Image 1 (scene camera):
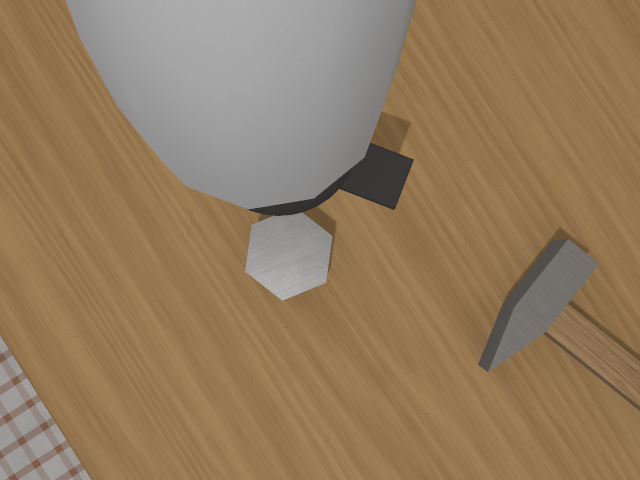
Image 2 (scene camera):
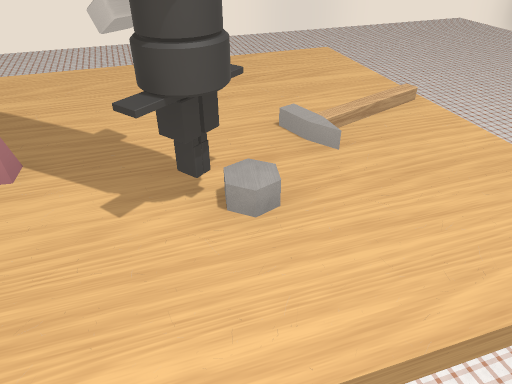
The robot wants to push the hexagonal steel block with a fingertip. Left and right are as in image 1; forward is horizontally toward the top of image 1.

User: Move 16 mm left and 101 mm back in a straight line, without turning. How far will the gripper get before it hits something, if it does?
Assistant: About 13 mm
